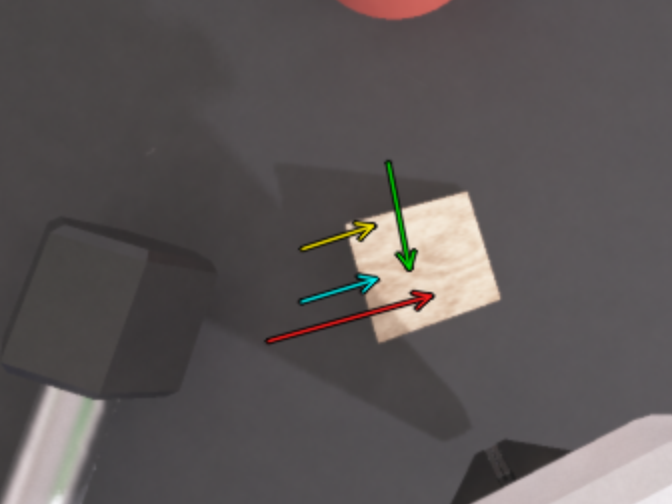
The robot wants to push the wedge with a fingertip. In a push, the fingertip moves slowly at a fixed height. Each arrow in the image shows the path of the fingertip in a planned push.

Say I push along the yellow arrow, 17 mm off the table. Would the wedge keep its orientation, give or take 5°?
No
